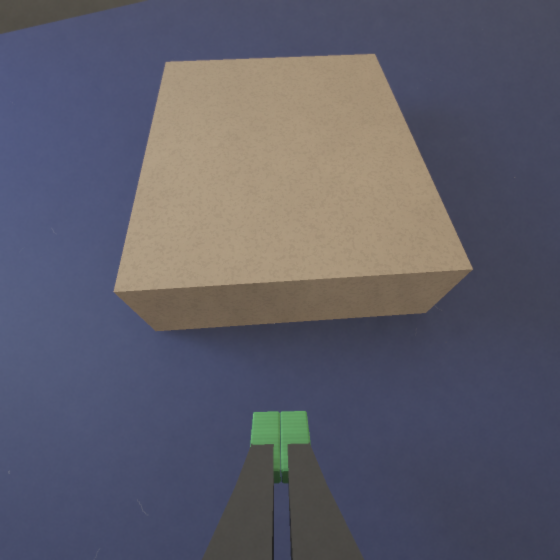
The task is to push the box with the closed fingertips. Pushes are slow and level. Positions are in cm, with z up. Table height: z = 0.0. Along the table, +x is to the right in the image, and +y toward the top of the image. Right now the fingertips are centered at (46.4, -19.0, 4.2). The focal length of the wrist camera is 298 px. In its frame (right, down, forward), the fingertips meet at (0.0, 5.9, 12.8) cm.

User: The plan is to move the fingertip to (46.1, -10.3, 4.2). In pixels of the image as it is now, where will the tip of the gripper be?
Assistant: (275, 250)

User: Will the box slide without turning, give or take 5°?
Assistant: Yes.

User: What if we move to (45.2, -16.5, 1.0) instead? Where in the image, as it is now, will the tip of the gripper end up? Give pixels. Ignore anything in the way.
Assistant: (259, 373)

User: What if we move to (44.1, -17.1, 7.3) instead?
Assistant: (220, 354)
